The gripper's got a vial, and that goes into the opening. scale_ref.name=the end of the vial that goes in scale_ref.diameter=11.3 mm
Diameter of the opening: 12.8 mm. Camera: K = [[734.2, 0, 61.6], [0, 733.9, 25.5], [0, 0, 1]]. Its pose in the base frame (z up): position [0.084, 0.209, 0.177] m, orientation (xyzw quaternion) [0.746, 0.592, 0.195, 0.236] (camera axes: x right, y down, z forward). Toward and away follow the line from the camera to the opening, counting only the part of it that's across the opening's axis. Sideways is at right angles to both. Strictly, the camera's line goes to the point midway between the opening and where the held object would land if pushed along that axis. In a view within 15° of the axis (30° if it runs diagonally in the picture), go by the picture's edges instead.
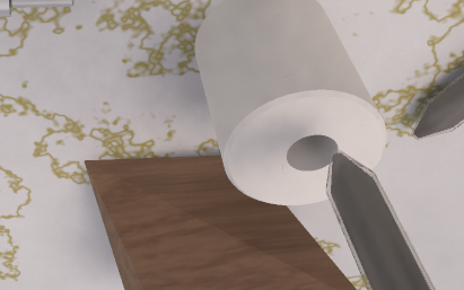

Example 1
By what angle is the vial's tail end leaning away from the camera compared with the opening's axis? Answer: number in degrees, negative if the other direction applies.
-3
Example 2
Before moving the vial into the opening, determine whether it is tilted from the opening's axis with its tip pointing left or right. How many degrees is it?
left, 1 degree
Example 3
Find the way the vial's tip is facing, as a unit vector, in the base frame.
[0.05, -0.01, -1.00]
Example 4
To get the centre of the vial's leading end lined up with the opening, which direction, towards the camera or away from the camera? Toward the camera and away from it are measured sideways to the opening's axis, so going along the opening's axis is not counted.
away
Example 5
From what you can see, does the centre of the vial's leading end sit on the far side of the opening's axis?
no
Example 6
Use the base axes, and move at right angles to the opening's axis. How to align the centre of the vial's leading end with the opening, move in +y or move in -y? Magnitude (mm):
-y, 3 mm
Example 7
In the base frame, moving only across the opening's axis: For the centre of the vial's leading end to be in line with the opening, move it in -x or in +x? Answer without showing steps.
+x
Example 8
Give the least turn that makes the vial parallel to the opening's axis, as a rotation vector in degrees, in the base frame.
[0, 3, 0]
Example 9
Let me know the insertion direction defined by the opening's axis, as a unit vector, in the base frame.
[0.00, 0.00, -1.00]
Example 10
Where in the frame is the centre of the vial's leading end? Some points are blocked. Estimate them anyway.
(336, 154)
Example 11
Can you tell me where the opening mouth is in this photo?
(312, 153)
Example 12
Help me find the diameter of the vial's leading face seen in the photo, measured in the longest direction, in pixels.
13 px
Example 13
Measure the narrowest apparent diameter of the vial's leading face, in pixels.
9 px
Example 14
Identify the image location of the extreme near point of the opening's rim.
(305, 137)
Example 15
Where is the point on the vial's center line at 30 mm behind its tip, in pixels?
(386, 259)
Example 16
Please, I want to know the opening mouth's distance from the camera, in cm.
19.7 cm
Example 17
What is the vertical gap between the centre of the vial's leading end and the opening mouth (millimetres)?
11 mm
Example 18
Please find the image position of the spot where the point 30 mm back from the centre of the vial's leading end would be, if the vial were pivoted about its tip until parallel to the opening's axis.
(384, 264)
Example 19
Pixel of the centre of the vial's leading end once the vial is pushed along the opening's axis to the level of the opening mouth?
(322, 121)
